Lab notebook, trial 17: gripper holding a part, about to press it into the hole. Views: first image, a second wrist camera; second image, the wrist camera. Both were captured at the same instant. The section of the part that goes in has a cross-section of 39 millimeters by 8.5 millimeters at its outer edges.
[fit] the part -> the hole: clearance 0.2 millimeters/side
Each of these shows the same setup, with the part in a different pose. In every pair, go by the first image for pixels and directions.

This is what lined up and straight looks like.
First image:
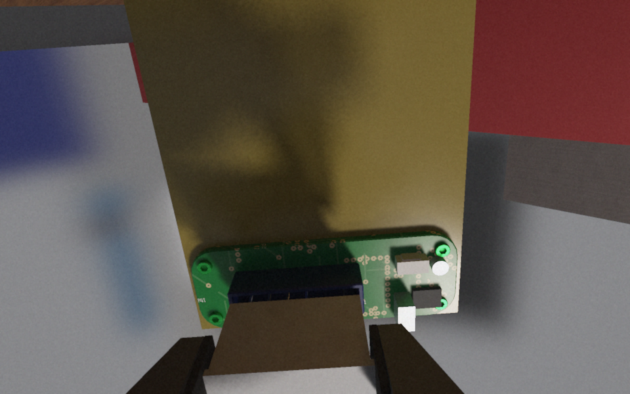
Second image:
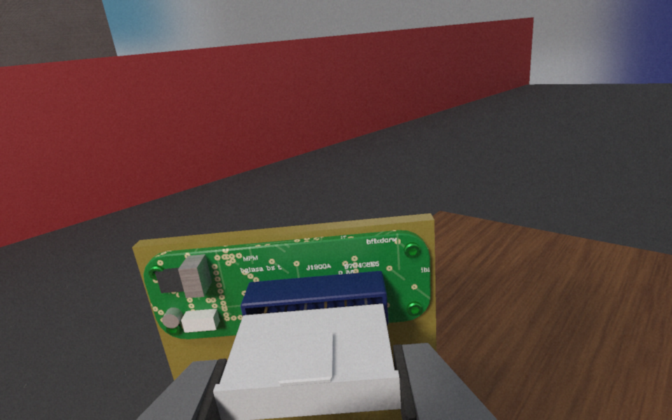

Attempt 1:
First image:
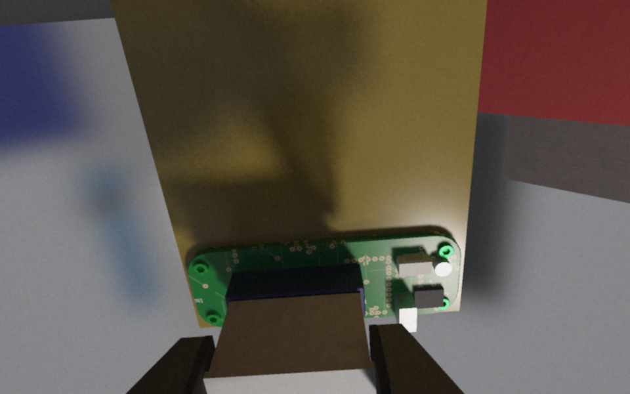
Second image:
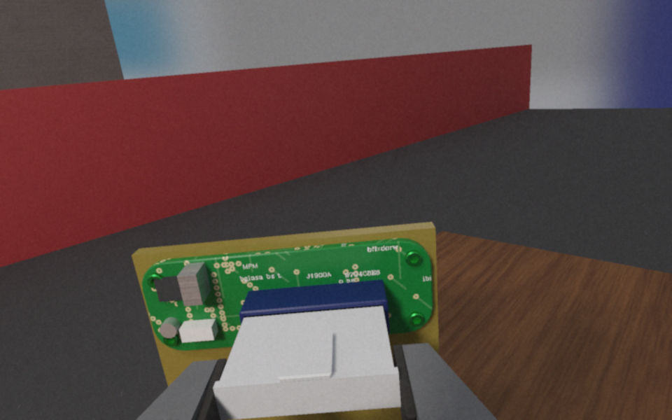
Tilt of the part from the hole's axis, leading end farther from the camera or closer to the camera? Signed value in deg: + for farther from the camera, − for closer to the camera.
0
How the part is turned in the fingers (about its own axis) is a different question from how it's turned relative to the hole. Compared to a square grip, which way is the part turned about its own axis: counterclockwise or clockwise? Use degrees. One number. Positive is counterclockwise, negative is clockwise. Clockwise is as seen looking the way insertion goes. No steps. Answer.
0
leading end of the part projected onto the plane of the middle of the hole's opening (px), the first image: (295, 307)

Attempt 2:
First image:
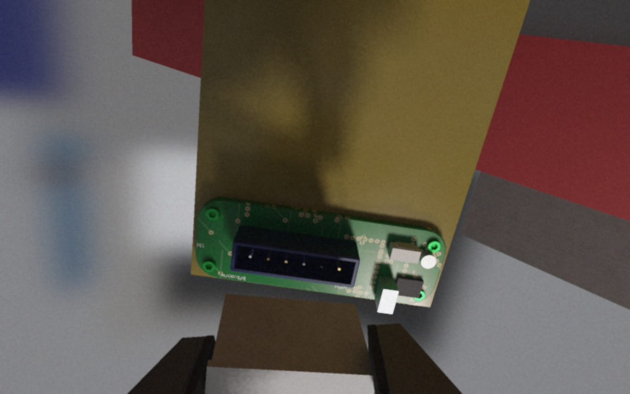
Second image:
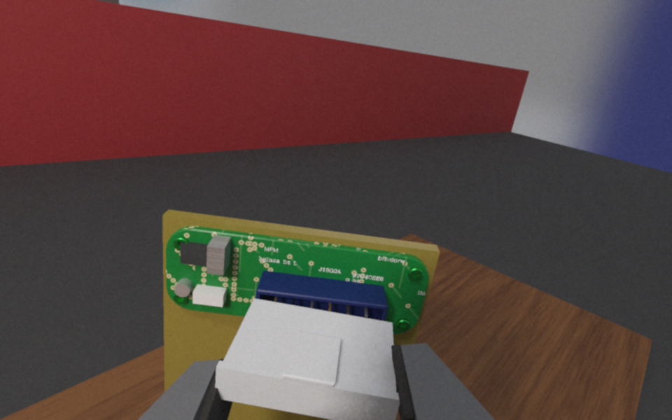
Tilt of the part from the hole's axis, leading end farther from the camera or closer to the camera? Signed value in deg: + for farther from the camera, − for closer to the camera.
0
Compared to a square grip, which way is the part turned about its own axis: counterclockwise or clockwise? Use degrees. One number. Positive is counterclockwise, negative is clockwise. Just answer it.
-14
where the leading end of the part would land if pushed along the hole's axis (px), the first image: (292, 283)
